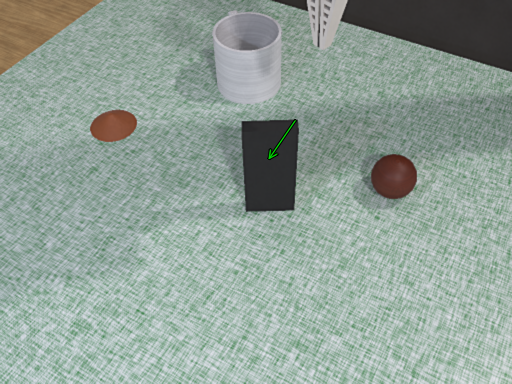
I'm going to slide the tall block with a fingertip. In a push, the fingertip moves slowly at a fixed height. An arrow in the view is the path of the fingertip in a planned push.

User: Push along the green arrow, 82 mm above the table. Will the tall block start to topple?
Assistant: Yes

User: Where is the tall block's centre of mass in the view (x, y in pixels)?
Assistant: [269, 169]
